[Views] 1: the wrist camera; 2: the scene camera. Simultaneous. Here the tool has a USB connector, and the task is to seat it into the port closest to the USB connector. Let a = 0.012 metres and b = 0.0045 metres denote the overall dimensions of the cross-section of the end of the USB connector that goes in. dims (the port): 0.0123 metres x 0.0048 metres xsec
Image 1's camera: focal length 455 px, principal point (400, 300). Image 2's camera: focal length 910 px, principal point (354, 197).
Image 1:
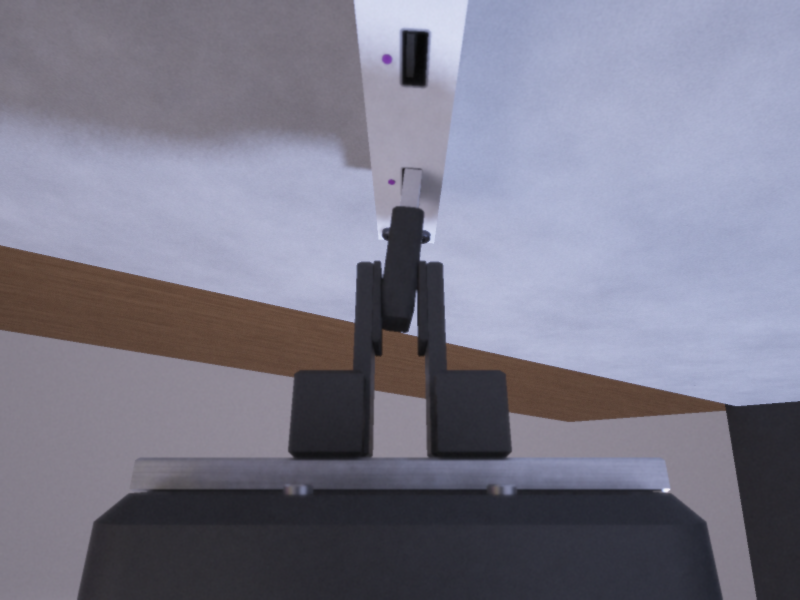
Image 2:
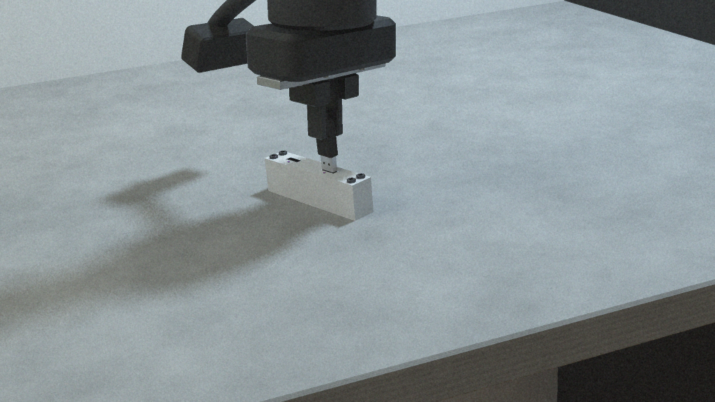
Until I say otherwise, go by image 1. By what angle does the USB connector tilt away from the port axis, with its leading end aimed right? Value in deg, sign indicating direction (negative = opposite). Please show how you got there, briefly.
Leading end at (413, 182)
30 mm back along its center line: (400, 285)
If it were straight, that would be at (403, 285)
The difference has a component of 3.5 px left
At about 4.08 px/mm, that's 3.5 / 4.08 = 0.9 mm
Its rear end leans asin(0.9 / 30) = 2° that way, so its leading end points right
So: 2
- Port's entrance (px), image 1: (410, 182)
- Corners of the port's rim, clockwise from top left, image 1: (402, 167), (420, 169), (419, 196), (402, 195)
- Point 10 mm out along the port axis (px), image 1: (407, 214)
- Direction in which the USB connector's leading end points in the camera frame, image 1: [0.11, -0.93, 0.34]
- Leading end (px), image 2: (329, 170)
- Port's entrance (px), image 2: (329, 170)
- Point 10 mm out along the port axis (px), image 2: (328, 157)
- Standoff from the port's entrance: 0.2 mm
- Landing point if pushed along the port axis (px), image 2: (329, 170)
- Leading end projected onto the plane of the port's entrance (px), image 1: (413, 181)
